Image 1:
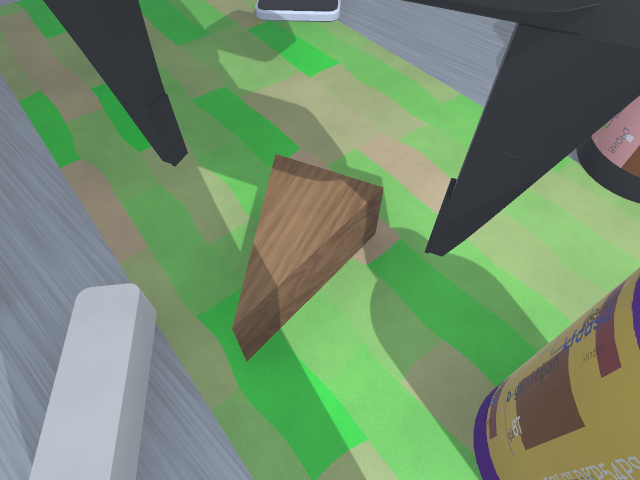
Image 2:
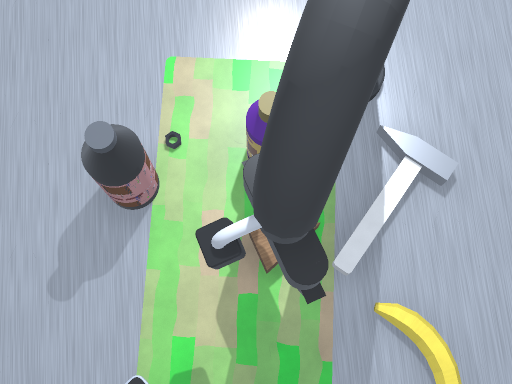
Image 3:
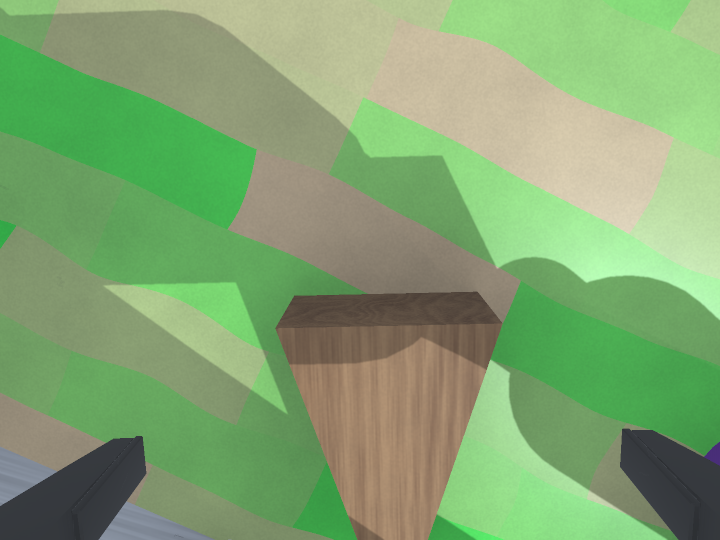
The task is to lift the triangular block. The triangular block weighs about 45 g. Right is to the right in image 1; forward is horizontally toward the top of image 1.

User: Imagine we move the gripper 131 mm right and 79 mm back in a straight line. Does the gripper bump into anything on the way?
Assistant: Yes.
